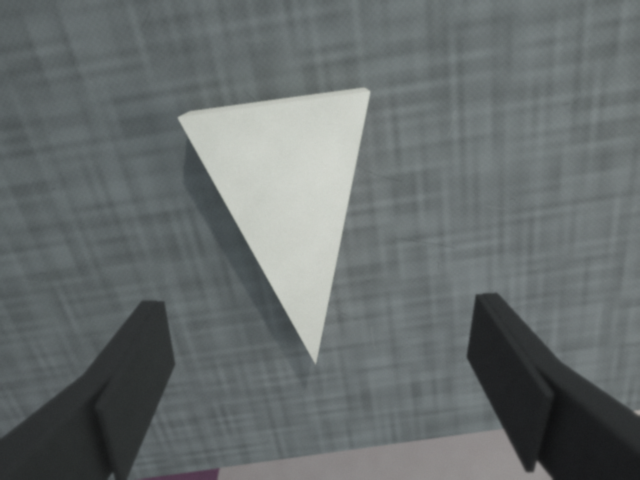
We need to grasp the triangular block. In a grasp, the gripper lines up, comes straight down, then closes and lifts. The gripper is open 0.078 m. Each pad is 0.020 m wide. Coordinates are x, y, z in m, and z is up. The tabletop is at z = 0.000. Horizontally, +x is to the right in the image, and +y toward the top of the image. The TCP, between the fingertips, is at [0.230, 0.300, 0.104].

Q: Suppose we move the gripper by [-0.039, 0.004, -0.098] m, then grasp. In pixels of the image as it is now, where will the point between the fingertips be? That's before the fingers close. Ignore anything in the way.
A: [230, 198]

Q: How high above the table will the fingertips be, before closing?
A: 0.006 m

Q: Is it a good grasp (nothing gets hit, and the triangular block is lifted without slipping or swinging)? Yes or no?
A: No
